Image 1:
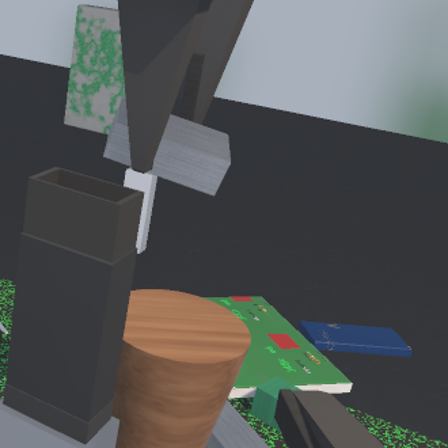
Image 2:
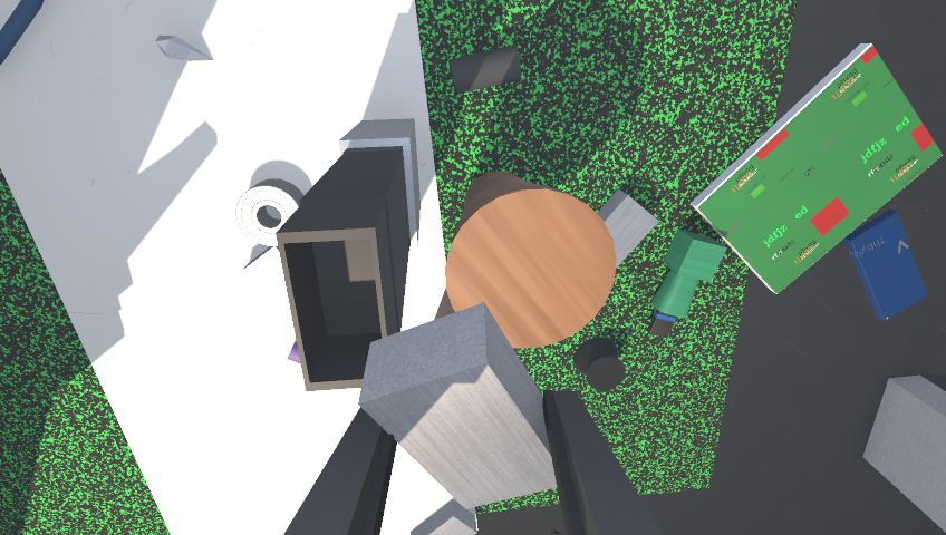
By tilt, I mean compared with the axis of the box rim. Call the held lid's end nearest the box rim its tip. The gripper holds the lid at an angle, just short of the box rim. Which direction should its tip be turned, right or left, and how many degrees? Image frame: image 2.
Left, 2 degrees

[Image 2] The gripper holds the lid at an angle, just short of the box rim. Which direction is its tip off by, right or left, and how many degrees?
Right, 2 degrees

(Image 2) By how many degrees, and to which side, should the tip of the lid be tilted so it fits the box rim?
2° to the left

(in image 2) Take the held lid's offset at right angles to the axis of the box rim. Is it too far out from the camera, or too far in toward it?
Too far out from the camera, 10.7 mm.

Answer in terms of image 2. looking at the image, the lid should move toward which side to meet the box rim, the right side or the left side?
the left side

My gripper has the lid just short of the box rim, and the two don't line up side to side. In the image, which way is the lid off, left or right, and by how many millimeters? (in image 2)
Right, 27.9 mm

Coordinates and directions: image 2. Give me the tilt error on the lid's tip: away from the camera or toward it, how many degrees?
Toward the camera, 16°

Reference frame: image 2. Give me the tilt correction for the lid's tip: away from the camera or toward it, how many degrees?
Away from the camera, 16°

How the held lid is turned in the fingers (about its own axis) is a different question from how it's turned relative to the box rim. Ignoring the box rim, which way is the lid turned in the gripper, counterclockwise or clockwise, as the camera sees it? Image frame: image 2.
It's turned counterclockwise in the gripper.

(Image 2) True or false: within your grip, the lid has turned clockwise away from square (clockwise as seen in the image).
False

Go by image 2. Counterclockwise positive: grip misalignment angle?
+25°

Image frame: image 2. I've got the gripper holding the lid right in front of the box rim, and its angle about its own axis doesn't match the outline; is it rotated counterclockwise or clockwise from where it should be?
It's rotated 24° counterclockwise from where it should be.

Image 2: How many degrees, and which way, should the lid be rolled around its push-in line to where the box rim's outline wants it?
24° clockwise.

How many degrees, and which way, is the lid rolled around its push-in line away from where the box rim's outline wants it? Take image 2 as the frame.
24° counterclockwise.
